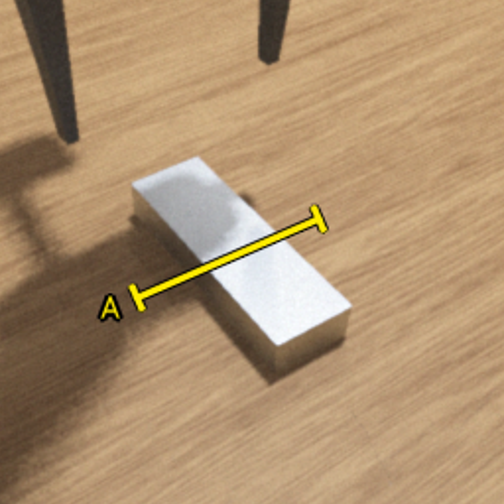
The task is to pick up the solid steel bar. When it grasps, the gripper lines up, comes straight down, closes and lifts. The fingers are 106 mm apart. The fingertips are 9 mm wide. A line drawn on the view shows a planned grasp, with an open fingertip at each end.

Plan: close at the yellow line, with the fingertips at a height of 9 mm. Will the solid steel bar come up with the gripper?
Yes.
